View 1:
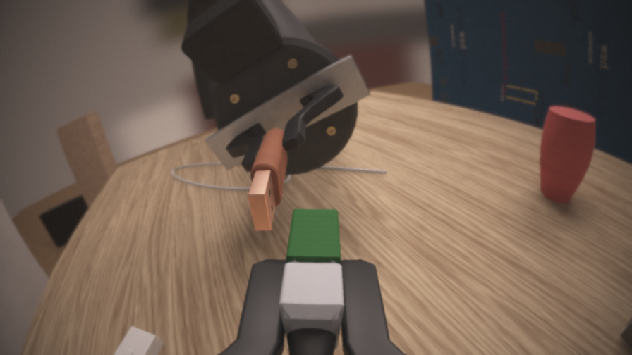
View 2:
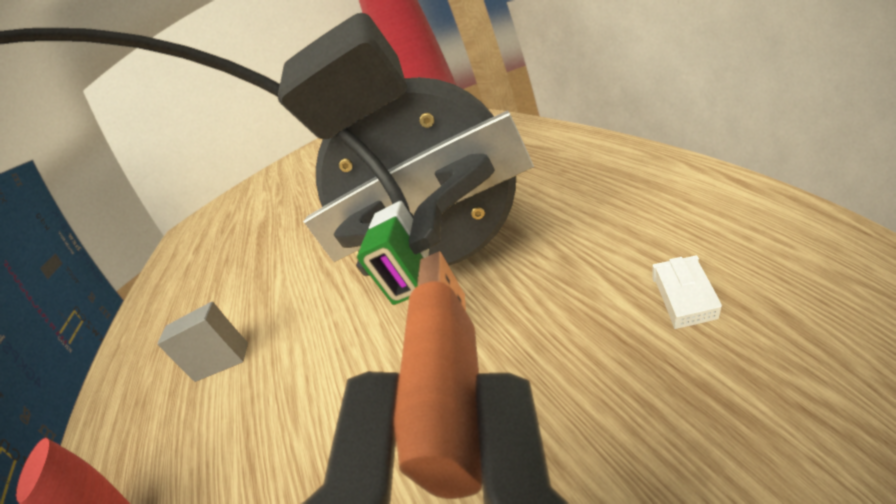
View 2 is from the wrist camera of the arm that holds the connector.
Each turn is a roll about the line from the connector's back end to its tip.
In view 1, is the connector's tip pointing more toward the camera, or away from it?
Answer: Toward
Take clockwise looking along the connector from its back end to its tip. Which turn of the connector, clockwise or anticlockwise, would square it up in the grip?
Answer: Clockwise
